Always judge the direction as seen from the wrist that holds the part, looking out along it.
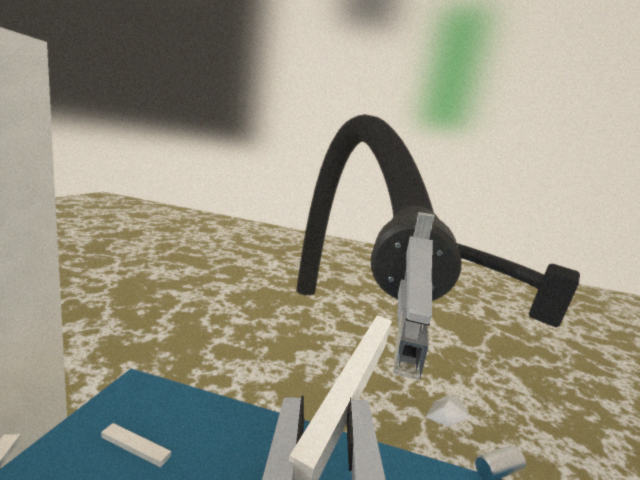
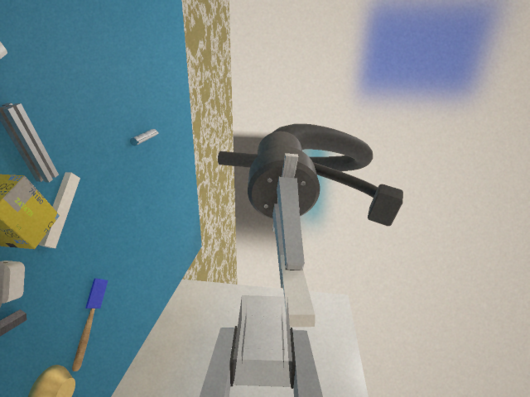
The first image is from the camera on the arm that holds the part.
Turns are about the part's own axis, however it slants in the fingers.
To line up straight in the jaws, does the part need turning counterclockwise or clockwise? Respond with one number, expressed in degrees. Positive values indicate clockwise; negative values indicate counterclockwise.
-9
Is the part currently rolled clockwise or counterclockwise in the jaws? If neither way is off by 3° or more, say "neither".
Clockwise
